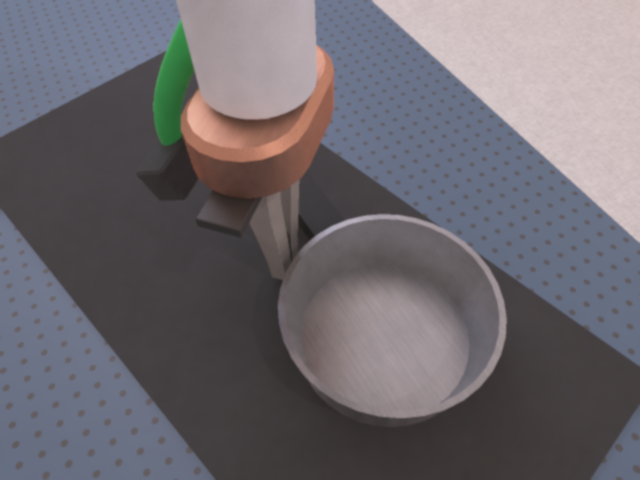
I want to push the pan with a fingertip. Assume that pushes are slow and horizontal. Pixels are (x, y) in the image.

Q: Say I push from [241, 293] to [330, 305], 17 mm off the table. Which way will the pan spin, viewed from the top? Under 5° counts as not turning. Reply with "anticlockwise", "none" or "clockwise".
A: none
